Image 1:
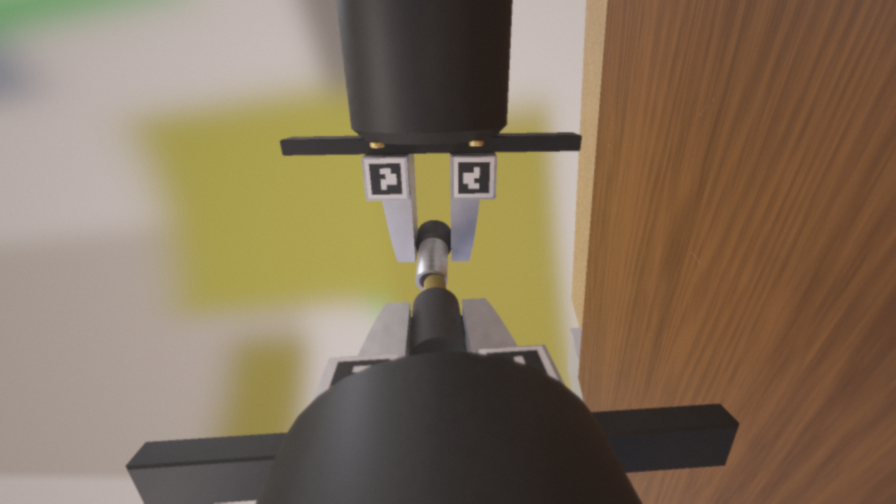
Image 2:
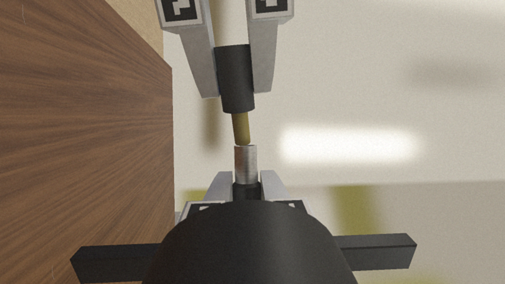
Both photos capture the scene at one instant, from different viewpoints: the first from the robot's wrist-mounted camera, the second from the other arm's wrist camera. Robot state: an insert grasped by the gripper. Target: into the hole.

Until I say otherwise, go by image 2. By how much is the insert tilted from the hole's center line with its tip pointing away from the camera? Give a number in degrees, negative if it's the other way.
20
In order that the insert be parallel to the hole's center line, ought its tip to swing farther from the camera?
no
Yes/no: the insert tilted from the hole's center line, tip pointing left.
no
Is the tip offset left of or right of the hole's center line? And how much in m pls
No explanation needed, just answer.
left, 0.001 m
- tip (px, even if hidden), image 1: (434,284)
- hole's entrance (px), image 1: (431,281)
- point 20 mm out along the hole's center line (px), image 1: (428,322)
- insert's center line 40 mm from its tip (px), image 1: (437,347)
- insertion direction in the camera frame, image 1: [0.02, -0.66, 0.75]
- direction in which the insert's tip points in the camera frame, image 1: [-0.05, -0.36, 0.93]
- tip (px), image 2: (242,142)
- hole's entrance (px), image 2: (245,145)
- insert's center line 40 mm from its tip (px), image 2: (233,62)
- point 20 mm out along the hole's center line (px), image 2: (244,107)
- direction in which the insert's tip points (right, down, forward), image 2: [0.09, 0.91, 0.40]
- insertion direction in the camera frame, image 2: [0.02, 1.00, 0.07]
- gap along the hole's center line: 0.002 m
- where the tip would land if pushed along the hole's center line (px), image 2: (242,145)
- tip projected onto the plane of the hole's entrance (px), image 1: (435,281)
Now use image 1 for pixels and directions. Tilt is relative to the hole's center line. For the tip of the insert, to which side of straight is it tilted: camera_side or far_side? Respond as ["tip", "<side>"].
["tip", "far_side"]
